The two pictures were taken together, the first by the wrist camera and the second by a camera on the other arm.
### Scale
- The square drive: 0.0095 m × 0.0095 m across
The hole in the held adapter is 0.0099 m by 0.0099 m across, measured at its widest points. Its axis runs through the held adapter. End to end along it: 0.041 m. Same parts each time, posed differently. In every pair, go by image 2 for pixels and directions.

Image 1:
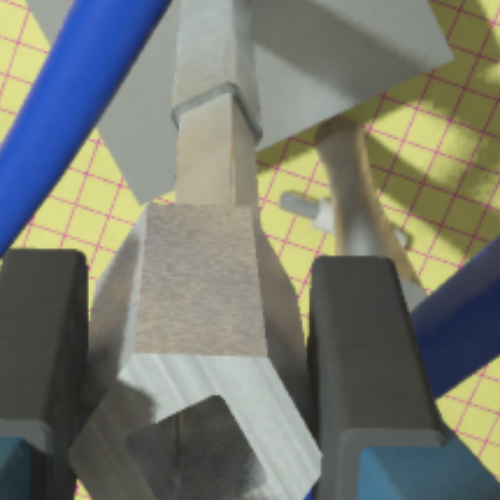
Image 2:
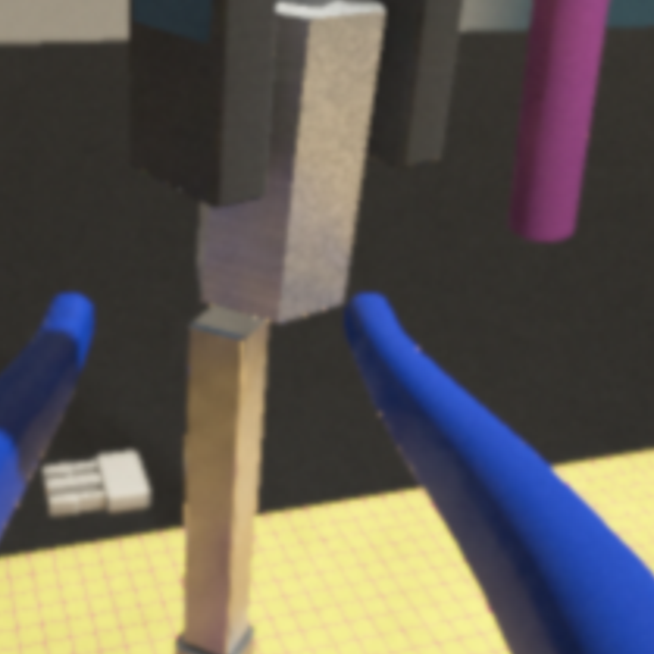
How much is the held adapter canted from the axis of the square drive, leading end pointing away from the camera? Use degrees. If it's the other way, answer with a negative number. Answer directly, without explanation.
+3
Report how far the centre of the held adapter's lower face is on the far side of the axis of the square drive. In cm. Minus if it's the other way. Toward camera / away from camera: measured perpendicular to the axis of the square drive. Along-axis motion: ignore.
-0.24
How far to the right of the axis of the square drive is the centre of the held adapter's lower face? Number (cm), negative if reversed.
+0.55
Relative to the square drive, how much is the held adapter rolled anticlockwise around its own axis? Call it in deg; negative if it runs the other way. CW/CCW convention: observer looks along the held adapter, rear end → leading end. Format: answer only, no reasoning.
+1
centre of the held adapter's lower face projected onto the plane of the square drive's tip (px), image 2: (265, 326)

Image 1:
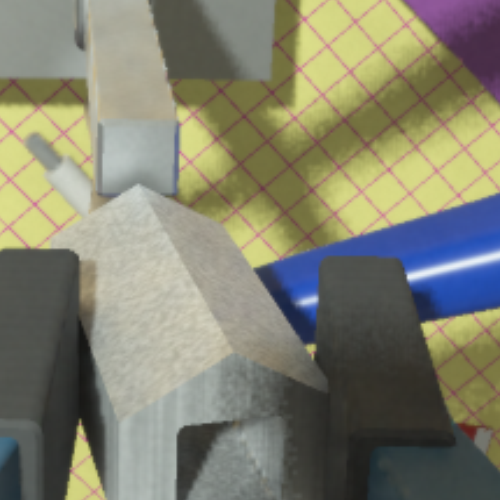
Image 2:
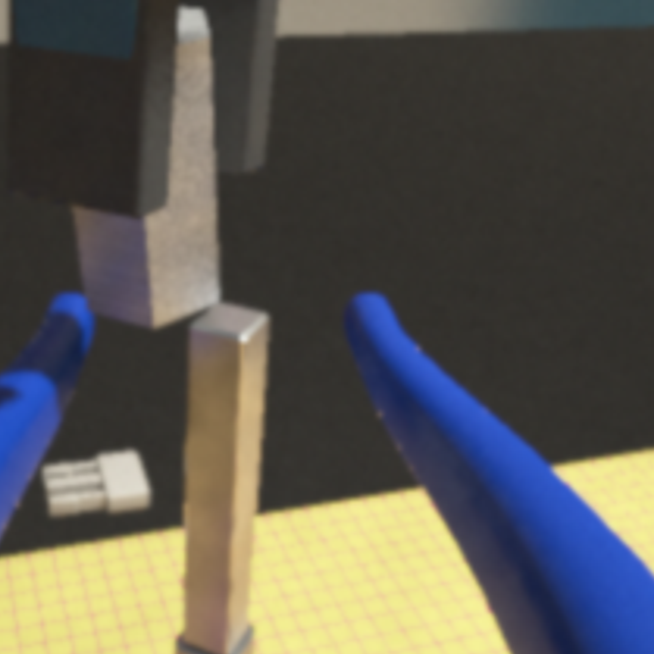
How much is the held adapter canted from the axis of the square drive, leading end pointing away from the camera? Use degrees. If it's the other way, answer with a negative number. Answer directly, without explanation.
+8
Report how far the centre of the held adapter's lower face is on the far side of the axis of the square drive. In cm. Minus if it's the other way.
+0.61
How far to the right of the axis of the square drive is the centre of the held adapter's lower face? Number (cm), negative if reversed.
-1.22
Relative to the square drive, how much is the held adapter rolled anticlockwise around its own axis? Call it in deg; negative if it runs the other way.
+1
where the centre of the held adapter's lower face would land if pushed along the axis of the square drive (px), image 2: (152, 298)

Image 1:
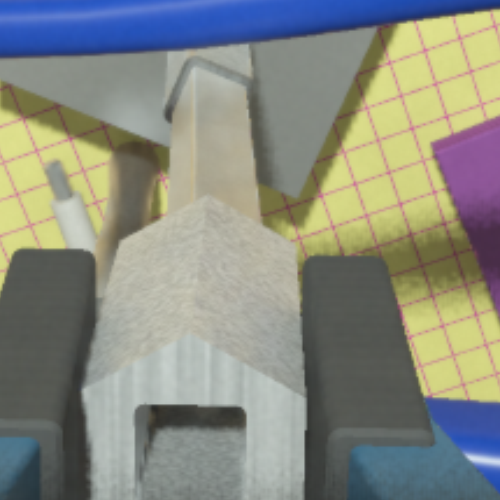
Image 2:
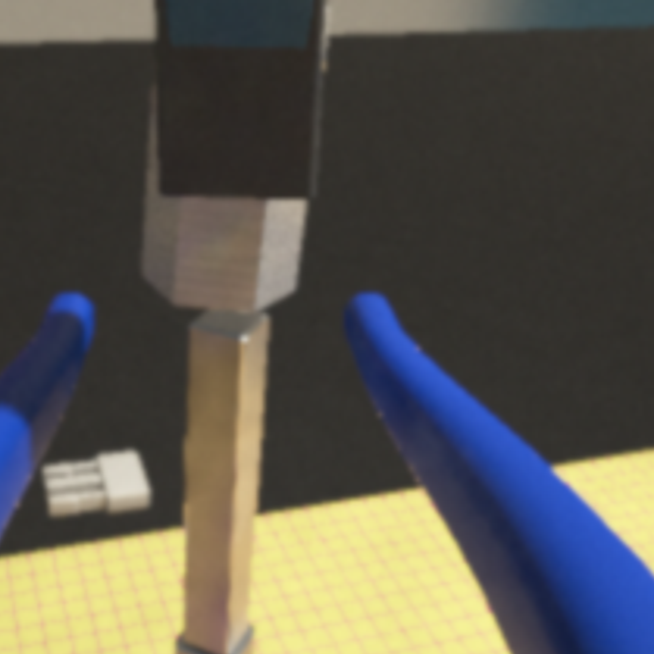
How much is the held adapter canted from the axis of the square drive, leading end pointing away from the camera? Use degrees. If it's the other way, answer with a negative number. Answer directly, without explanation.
-2
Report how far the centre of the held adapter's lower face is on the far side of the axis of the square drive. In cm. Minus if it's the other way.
+0.08
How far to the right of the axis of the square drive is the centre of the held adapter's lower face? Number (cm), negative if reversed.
-0.20
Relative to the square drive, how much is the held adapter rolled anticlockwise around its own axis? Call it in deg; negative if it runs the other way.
+23
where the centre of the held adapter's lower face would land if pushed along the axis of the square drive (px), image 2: (216, 315)

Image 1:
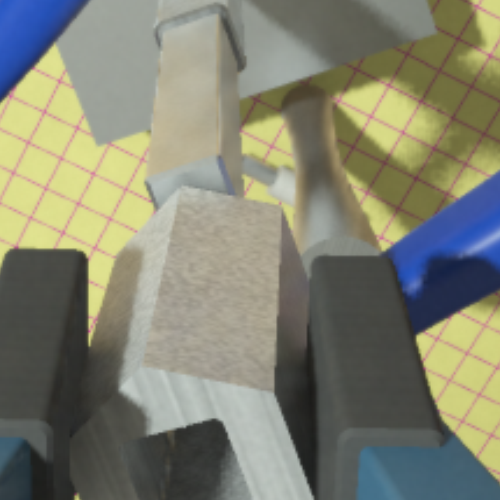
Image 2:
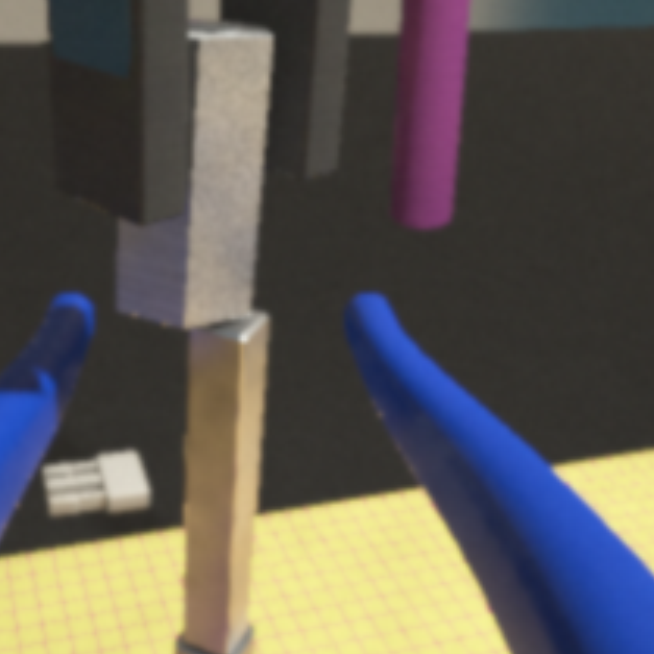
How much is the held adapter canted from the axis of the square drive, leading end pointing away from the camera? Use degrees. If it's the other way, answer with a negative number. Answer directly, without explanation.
-3
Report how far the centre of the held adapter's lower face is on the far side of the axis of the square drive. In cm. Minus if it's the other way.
+0.43
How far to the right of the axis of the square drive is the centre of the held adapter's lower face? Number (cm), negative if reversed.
-0.74
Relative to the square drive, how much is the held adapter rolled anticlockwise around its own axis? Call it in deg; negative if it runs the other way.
0
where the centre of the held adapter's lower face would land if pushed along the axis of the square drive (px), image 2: (182, 304)

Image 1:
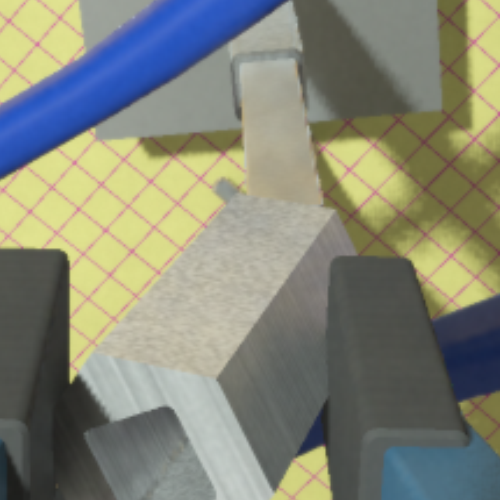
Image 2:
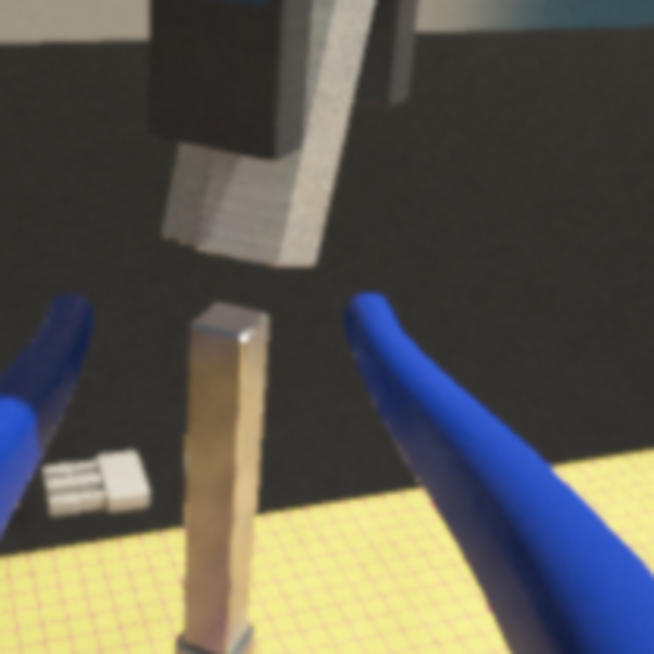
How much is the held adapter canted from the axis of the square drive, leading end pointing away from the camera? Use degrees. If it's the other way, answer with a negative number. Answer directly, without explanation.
-17
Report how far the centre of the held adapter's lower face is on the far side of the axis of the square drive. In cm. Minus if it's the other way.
+0.12
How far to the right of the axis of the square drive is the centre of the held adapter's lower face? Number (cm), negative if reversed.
+0.08
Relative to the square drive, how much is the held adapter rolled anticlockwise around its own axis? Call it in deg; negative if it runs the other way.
+22
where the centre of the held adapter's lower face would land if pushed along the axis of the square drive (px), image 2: (234, 314)

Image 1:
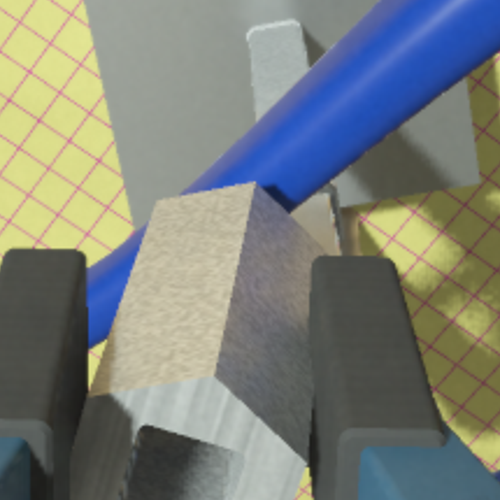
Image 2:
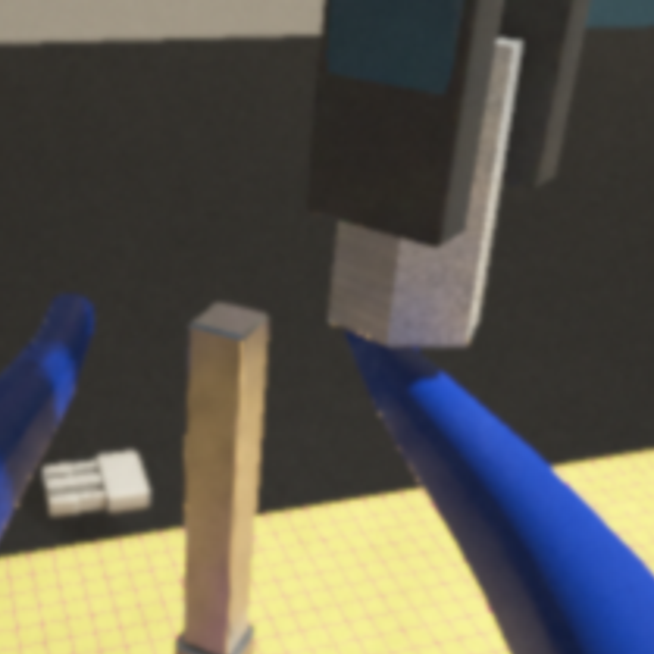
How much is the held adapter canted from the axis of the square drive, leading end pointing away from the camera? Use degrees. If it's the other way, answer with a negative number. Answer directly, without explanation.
-7
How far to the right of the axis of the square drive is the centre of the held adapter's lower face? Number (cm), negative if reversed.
+2.63
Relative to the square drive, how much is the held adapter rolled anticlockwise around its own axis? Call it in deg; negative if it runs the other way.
-26
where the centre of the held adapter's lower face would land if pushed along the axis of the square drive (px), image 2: (401, 331)
